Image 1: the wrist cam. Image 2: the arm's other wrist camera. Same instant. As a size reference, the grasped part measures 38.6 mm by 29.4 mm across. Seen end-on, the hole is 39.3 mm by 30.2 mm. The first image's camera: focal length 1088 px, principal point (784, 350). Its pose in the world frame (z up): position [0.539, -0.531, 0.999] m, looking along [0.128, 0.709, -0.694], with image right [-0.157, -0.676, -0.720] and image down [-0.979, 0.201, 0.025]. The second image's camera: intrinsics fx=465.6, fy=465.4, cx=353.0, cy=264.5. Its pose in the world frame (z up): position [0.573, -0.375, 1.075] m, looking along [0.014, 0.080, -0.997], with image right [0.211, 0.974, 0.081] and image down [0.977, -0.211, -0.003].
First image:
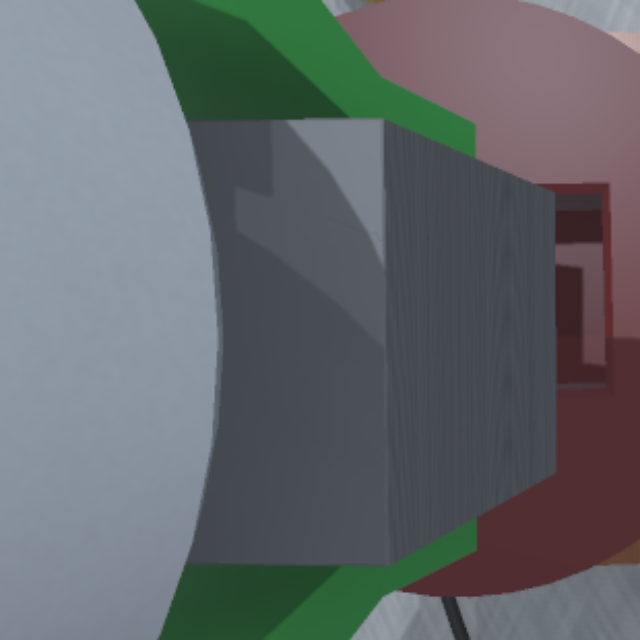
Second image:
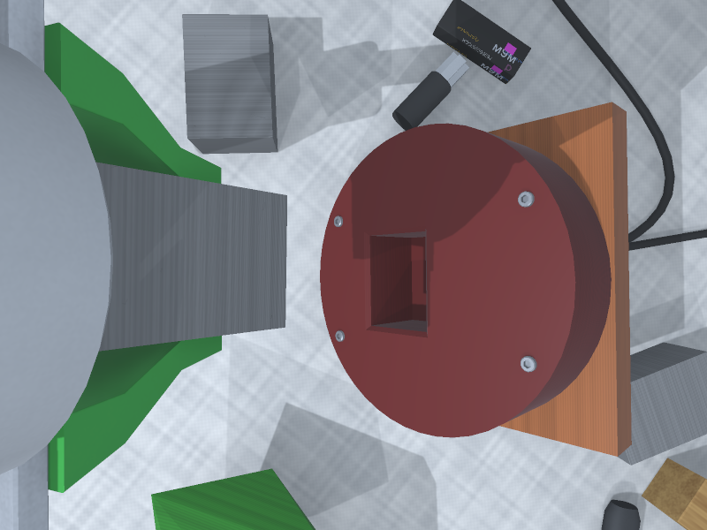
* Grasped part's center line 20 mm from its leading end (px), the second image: (197, 259)
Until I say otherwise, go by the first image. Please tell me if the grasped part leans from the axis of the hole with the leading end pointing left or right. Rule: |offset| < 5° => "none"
Right
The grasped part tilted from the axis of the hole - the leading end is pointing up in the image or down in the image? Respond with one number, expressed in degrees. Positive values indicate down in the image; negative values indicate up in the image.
-1
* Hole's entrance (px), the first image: (526, 291)
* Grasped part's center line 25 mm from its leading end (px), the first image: (374, 336)
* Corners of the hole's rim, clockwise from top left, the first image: (446, 193), (600, 192), (605, 388), (451, 392)
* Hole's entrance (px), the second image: (393, 281)
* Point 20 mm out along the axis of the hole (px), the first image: (509, 287)
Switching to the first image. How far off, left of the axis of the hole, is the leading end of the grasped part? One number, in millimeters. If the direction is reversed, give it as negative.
+1
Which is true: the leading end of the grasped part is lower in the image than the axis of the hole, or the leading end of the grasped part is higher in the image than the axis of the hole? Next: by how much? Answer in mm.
Lower, 8 mm
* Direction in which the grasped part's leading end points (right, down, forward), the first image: [0.05, -0.03, 1.00]
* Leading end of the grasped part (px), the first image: (451, 333)
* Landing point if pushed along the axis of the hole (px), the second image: (394, 260)
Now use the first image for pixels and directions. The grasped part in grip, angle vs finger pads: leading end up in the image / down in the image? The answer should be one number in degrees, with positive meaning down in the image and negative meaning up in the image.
-1
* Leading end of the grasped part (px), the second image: (254, 261)
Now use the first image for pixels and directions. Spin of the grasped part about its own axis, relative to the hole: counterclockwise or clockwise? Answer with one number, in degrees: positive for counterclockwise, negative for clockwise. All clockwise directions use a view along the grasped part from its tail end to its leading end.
-1
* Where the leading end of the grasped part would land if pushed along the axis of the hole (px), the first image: (524, 334)
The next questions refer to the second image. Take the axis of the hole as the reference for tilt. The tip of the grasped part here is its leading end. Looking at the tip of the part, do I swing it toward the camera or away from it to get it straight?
Toward
